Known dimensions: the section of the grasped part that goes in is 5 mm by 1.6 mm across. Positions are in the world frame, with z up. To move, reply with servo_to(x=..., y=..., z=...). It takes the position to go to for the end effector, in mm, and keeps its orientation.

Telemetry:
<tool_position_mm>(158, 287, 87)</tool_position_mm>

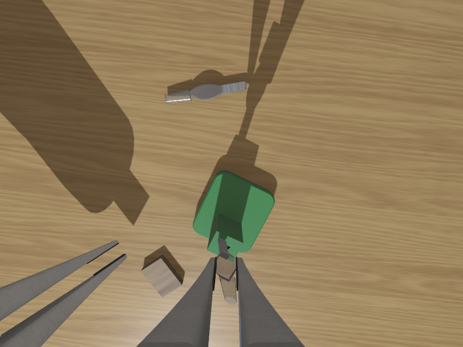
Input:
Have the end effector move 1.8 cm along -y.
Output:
servo_to(x=158, y=269, z=87)
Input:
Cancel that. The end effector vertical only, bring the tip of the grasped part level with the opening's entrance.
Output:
servo_to(x=158, y=287, z=87)
